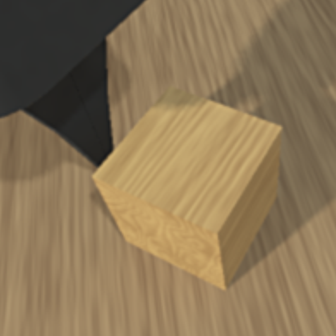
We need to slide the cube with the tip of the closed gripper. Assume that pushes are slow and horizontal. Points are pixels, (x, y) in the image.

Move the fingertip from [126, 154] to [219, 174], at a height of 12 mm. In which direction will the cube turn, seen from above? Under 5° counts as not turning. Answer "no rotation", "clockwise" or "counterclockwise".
clockwise

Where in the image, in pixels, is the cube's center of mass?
[197, 188]
